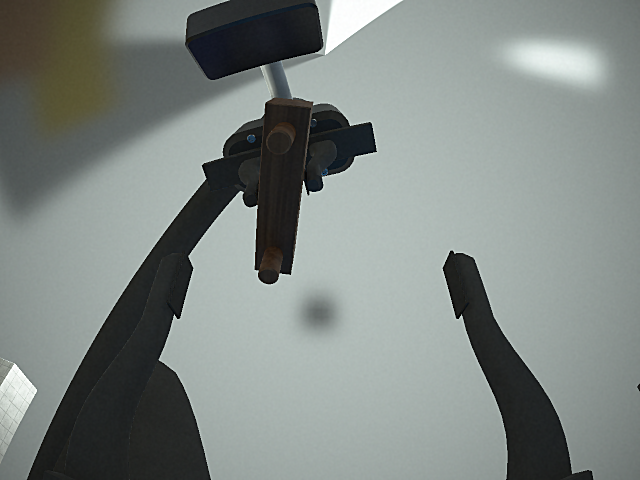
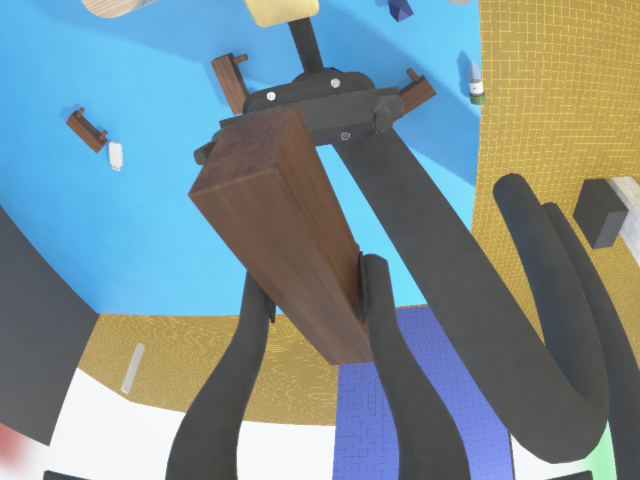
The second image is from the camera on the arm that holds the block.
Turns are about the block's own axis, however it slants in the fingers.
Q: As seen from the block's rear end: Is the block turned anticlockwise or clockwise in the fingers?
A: Anticlockwise

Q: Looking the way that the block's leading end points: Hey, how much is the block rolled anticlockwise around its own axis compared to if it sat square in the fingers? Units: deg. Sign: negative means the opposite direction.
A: +20

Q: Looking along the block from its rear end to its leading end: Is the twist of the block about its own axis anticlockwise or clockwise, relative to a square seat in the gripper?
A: Anticlockwise

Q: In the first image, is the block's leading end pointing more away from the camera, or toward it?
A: Toward
